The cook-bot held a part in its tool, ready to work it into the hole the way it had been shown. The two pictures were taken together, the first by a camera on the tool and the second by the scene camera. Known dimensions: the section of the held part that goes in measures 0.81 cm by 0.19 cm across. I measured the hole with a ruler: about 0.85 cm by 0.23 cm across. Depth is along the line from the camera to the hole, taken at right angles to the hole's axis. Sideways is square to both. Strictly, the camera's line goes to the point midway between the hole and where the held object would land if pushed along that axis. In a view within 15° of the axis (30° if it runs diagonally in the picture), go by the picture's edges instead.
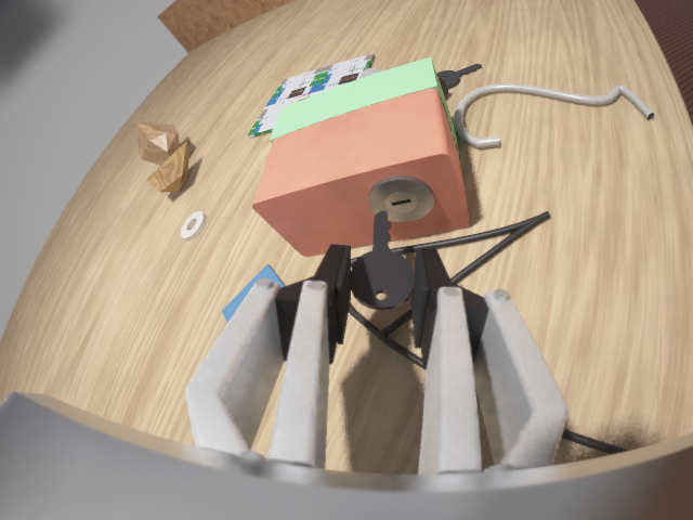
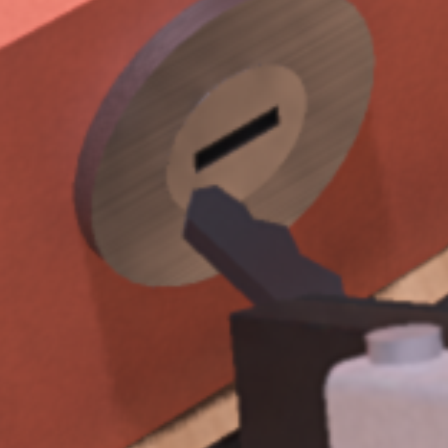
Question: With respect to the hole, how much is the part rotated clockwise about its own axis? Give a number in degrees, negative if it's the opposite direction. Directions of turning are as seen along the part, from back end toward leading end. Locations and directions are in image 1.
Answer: 22
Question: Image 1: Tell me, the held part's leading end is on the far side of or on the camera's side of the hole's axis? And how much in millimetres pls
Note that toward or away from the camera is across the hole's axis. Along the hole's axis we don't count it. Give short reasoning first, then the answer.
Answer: Image 1: leading end at (383, 212), hole at (401, 202)
Image 2: leading end at (201, 197), hole at (236, 138)
Let g be the gap along the axis, d the offset away from image 1's camera, and s the offset to the right in image 1
s ≈ -7.5 mm
In image 1 it looks 4.0 mm out along the axis: 0.77 g + 0.64 d + 0.02 s = 4.0
In image 2 it looks 5.2 mm across the axis (down is positive): 0.76 d - 0.66 s = 5.2
Solving: g = 5.1 mm, d = 0.3 mm
Answer: Far side, 0.3 mm
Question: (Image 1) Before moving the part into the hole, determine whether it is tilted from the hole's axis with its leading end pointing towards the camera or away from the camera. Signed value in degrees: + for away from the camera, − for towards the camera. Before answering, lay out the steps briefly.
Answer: If it were straight, the part would be seen about 52° from end-on
It's seen about 52° from end-on
Its back end leans 52 - 52 = 0°
Answer: 0
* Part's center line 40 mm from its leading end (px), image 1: (381, 298)
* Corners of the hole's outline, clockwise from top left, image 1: (391, 202), (409, 198), (411, 202), (392, 206)
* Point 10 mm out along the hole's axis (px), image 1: (401, 221)
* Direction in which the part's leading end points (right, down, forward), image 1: [0.08, -0.86, 0.51]
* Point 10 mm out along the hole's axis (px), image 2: (312, 207)
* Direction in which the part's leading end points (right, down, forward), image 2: [-0.67, -0.47, 0.58]
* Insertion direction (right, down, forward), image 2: [-0.66, -0.47, 0.58]
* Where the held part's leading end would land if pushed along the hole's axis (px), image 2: (162, 161)
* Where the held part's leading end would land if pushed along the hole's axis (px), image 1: (384, 202)
